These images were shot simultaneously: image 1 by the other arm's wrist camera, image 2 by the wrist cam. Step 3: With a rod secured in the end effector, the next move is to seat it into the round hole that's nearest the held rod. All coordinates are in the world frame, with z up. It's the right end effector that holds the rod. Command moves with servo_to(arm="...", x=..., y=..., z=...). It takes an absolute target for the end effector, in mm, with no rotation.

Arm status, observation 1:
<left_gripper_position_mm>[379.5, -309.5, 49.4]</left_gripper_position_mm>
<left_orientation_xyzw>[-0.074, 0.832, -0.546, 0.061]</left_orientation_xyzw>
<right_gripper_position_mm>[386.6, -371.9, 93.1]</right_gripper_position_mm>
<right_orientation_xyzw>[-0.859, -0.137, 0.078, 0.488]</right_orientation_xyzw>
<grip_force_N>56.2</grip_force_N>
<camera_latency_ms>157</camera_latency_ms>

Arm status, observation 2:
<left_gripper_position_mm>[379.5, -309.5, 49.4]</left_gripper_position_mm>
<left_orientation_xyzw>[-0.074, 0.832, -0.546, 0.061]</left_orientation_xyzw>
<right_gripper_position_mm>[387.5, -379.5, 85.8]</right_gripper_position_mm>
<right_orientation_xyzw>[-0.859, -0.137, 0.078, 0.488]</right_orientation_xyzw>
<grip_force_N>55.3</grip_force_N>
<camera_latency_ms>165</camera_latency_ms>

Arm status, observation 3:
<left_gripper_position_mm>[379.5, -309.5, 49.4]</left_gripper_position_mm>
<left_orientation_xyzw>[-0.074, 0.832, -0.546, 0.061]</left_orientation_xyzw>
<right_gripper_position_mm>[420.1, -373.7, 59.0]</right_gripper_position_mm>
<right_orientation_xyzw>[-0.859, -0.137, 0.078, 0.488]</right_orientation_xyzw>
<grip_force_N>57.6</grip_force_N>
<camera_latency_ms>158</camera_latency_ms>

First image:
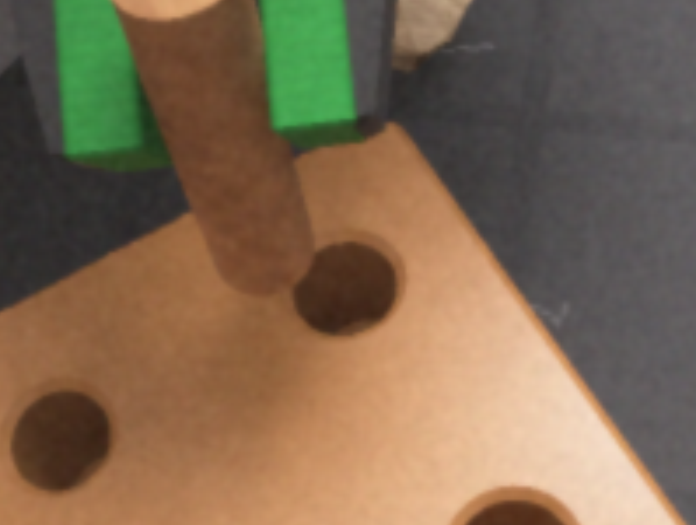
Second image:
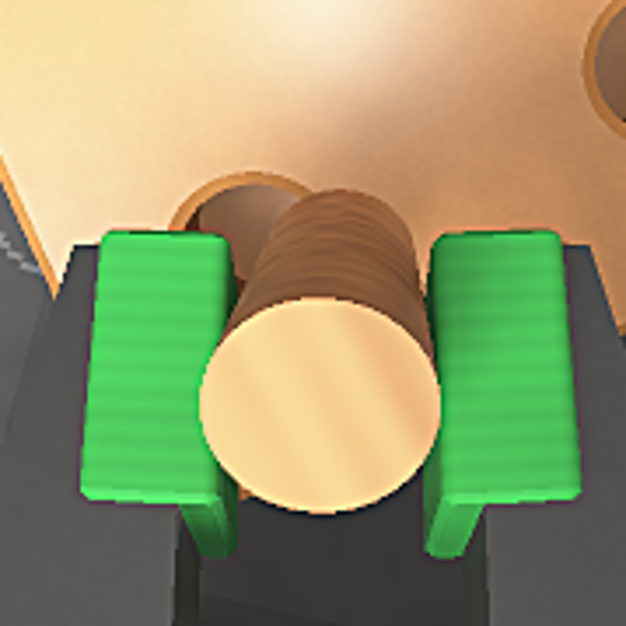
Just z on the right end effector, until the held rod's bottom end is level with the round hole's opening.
servo_to(arm="right", x=420.1, y=-373.7, z=46.1)
